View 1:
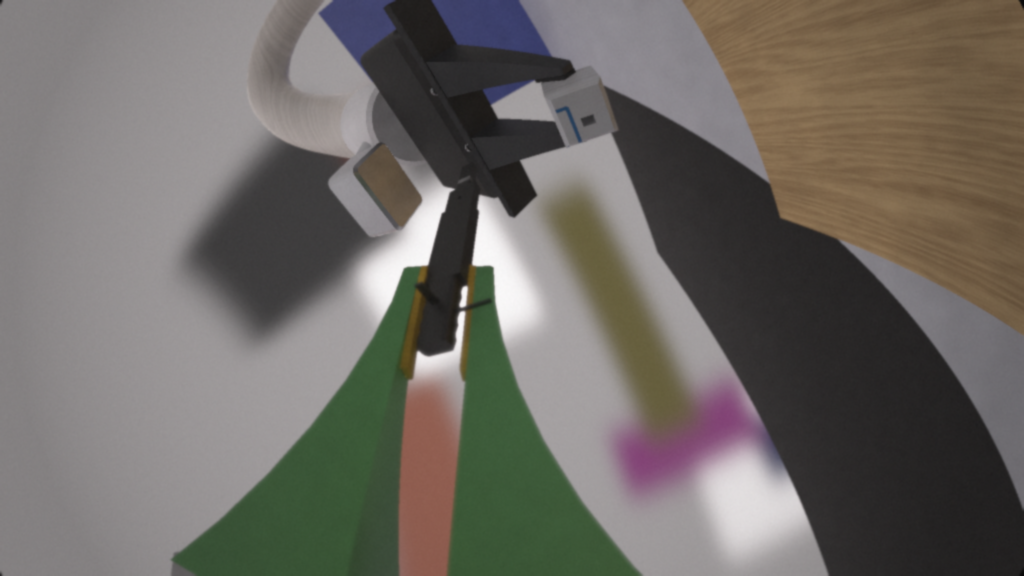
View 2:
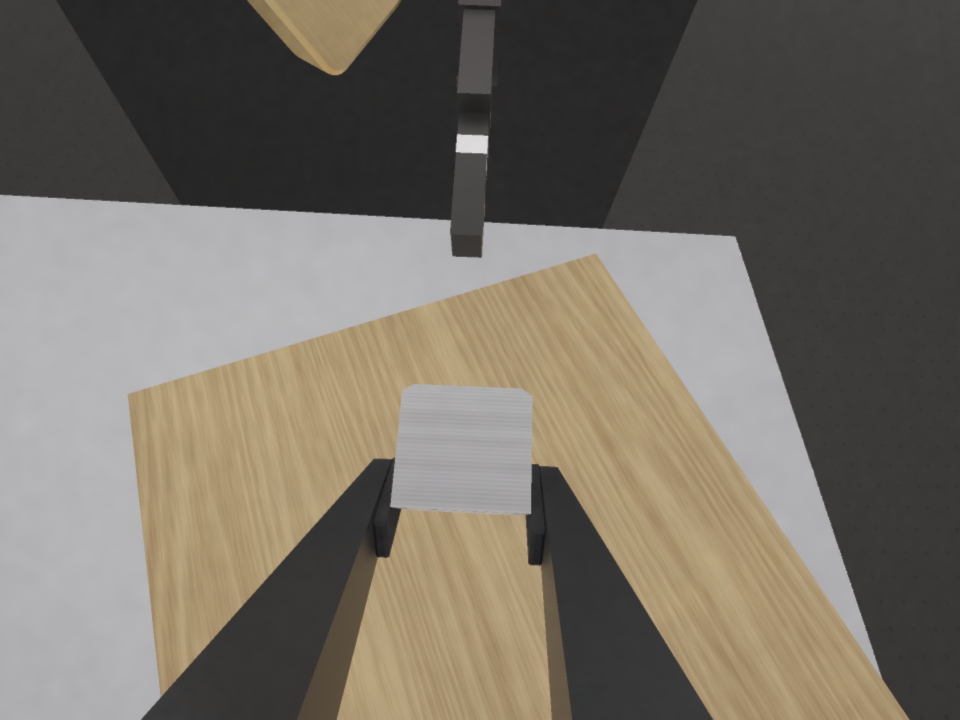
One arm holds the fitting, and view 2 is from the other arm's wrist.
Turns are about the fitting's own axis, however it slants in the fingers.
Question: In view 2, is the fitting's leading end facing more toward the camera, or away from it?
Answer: toward
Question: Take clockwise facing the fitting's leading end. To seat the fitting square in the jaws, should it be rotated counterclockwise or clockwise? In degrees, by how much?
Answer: 26 degrees counterclockwise
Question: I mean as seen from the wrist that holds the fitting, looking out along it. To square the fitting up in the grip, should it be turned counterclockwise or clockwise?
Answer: clockwise
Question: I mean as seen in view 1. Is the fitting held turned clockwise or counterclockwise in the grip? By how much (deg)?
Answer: 26 degrees counterclockwise
